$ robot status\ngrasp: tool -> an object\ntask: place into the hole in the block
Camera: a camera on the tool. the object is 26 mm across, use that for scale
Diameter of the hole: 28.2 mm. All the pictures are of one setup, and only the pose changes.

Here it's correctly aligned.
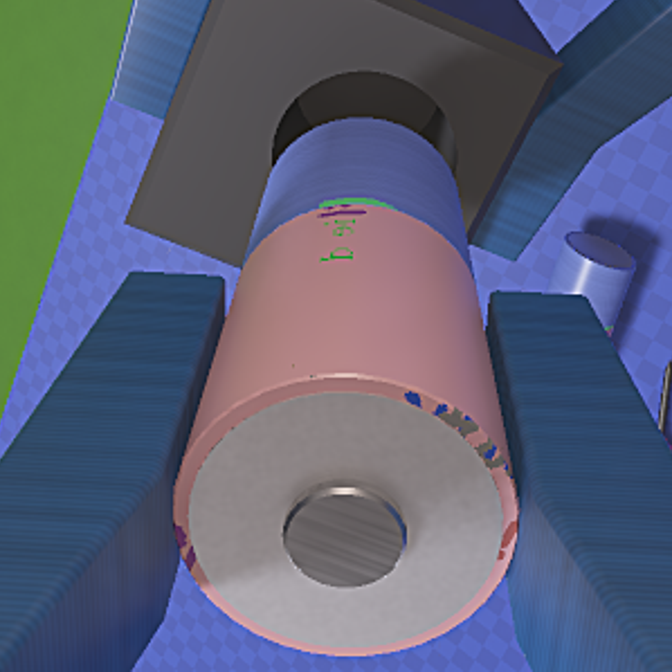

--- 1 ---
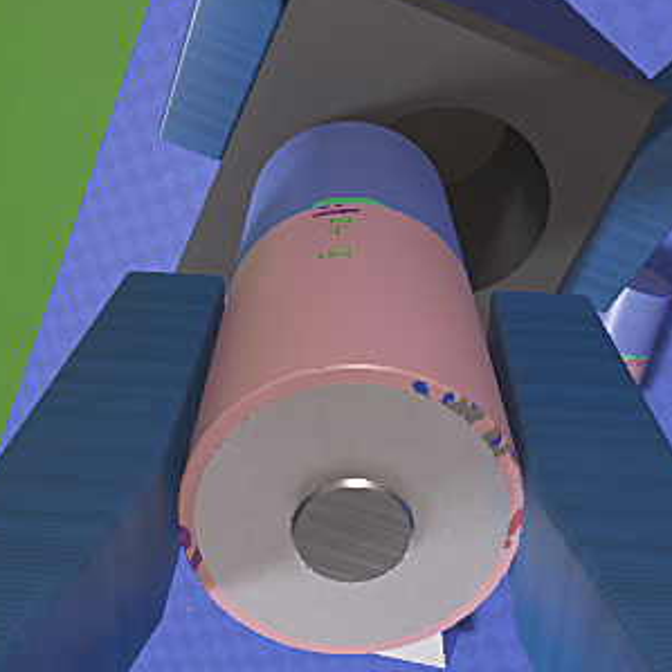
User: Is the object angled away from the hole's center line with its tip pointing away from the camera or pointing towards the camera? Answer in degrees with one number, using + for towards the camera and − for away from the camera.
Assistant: -1
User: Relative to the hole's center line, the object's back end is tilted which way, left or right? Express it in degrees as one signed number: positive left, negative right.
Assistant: -2
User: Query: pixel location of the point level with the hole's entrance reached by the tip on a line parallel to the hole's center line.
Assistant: (349, 206)

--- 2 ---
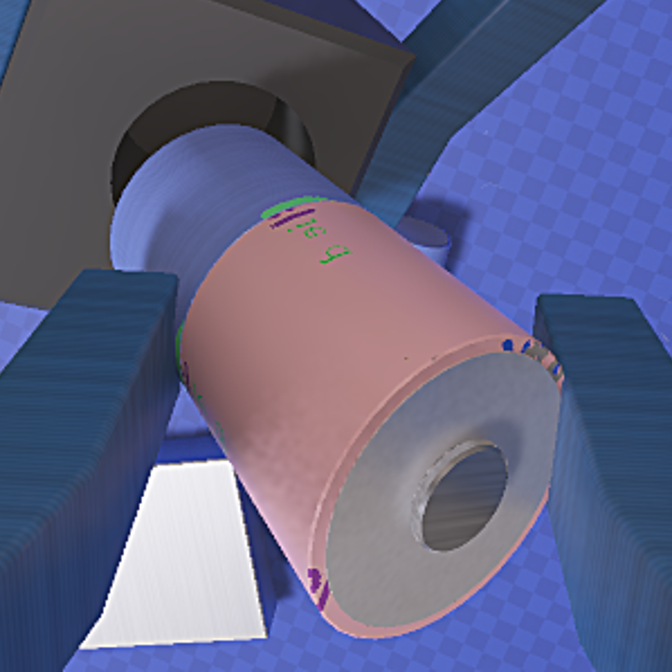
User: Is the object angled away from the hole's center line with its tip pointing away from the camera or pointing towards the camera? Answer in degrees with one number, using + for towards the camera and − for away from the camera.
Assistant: 3
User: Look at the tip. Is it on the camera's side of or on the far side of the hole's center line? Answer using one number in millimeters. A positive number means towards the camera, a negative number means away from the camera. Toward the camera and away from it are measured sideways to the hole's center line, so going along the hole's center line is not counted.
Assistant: -1.2
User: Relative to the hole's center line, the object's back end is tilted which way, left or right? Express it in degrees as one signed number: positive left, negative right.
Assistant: -17
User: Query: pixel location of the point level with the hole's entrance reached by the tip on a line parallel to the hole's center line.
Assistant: (205, 187)

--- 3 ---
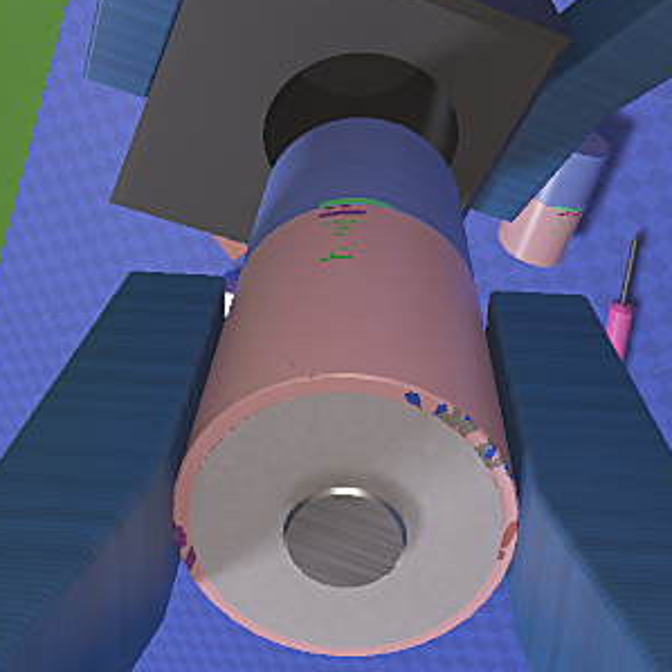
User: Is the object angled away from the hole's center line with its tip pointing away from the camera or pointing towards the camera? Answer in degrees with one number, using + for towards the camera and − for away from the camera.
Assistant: -11
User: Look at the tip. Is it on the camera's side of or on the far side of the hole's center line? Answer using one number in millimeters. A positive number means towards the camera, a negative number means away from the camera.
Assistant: -3.3
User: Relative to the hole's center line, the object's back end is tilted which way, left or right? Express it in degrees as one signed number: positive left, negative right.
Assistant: 2
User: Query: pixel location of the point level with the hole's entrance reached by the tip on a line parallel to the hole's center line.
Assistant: (360, 157)

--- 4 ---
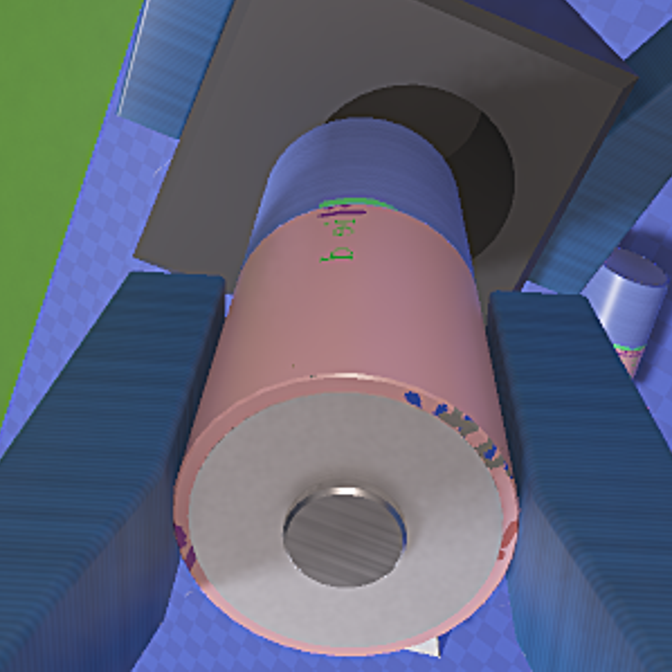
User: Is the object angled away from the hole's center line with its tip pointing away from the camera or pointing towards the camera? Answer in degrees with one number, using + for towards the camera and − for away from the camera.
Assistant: 0
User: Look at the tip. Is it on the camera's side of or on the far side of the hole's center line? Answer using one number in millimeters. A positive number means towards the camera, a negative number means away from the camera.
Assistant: -3.2
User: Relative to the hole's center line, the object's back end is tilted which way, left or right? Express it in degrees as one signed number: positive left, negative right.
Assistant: 0
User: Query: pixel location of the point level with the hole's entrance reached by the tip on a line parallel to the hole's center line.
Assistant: (361, 207)
